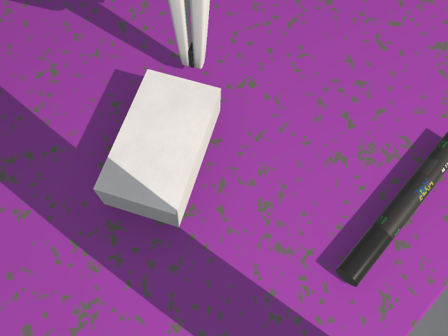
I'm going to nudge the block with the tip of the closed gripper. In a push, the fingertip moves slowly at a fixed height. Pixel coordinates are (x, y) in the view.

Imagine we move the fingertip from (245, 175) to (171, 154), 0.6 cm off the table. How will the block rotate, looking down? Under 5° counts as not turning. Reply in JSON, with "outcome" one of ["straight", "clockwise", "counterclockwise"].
{"outcome": "straight"}
